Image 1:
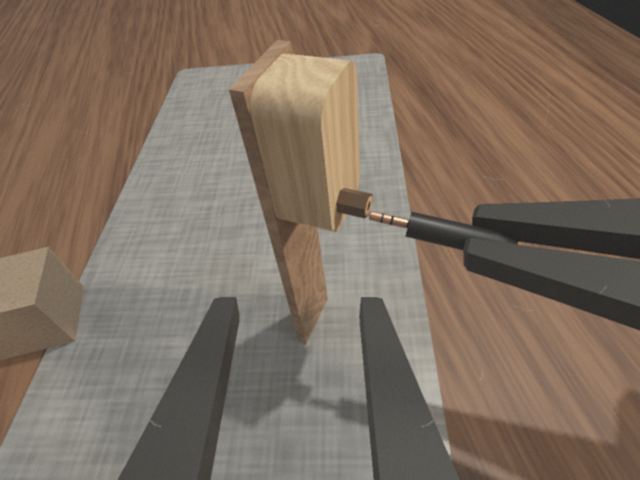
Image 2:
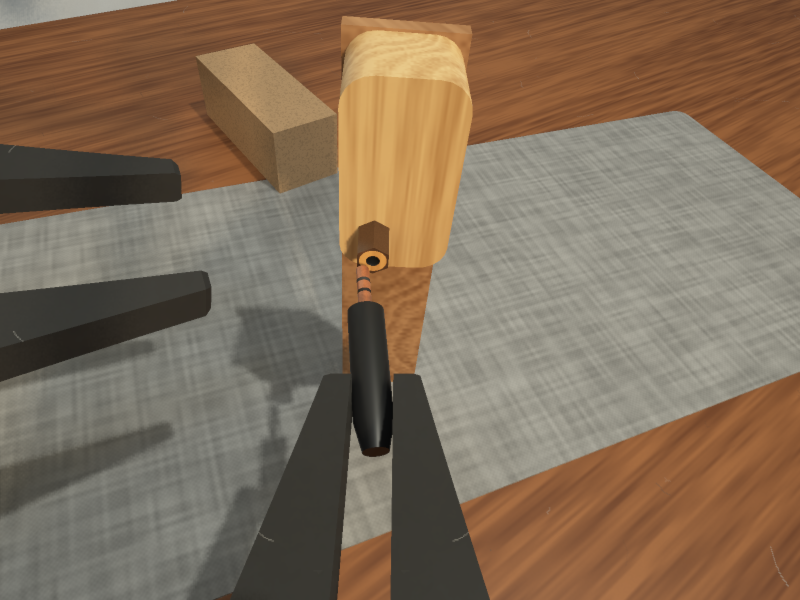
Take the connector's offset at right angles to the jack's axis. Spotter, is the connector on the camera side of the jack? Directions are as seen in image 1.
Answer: Yes
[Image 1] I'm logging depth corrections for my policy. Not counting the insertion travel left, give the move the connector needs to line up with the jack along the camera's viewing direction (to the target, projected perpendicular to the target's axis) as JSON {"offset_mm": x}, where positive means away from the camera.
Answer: {"offset_mm": 1}
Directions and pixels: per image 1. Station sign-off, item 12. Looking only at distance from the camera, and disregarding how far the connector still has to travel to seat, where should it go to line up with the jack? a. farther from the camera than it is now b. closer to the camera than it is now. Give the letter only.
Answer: a
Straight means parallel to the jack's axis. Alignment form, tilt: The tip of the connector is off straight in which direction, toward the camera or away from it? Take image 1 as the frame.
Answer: The tip is off straight by 8.4° toward the camera.
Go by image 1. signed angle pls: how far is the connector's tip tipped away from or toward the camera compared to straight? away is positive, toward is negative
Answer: -8.4°
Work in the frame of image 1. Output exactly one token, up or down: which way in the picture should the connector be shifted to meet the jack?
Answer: up
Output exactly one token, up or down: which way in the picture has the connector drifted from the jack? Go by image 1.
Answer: down
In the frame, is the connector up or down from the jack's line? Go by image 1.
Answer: It's down from the line in the frame.
